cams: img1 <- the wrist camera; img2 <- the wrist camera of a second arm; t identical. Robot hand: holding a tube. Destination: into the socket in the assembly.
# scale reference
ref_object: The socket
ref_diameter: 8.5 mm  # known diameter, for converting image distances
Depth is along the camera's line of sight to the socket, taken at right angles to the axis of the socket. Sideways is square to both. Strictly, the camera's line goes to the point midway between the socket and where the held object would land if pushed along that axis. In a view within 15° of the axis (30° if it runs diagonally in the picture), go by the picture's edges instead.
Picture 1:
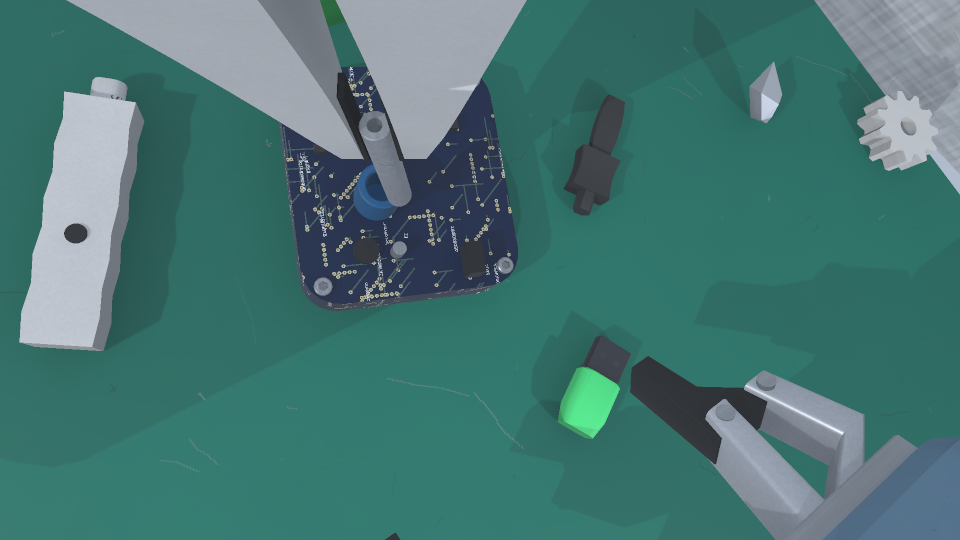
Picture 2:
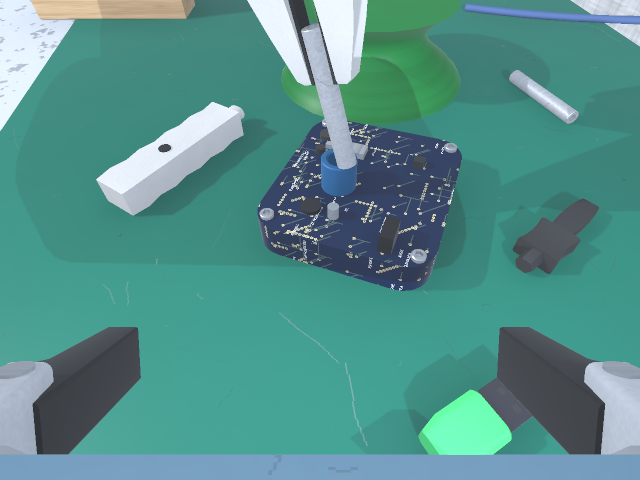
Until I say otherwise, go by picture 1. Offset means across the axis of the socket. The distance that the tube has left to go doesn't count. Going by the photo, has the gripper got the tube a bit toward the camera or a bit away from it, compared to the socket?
A bit toward the camera, 0.6 mm.
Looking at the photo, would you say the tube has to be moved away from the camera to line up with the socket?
Yes
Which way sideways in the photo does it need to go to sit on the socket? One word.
left
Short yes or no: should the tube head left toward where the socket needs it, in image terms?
Yes
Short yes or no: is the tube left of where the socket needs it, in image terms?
No
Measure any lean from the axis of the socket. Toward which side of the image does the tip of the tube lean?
Right
